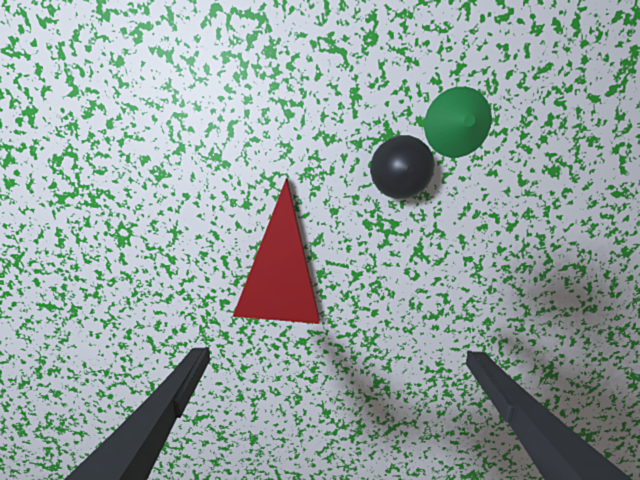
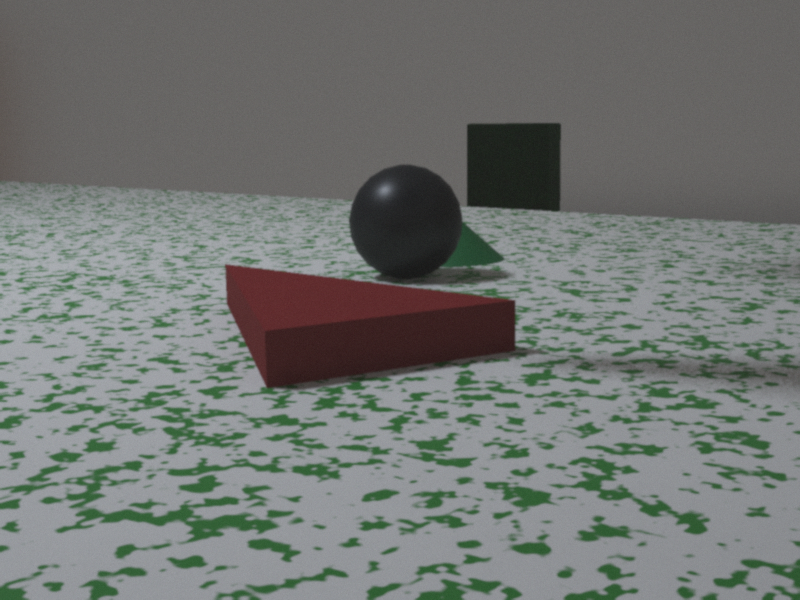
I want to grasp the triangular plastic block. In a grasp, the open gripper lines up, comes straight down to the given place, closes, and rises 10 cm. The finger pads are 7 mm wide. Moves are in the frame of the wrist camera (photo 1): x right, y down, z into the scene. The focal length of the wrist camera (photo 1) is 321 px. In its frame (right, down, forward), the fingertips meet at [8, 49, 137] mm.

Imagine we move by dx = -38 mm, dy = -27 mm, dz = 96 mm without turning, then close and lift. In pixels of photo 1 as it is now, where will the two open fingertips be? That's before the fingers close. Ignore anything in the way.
[203, 269] and [353, 272]

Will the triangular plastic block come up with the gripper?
Yes.

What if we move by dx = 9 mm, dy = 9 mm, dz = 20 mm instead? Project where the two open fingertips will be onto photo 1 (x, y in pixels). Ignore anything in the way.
[242, 356] and [466, 359]

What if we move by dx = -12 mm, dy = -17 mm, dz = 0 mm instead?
[181, 313] and [437, 317]

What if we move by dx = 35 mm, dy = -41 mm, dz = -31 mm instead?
[284, 260] and [613, 265]

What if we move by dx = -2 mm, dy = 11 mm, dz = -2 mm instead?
[203, 381] and [461, 384]

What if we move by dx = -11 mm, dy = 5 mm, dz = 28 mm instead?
[206, 343] and [419, 346]

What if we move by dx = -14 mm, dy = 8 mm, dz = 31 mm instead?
[203, 346] and [411, 349]

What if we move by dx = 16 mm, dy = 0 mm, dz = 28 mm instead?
[259, 334] and [471, 337]
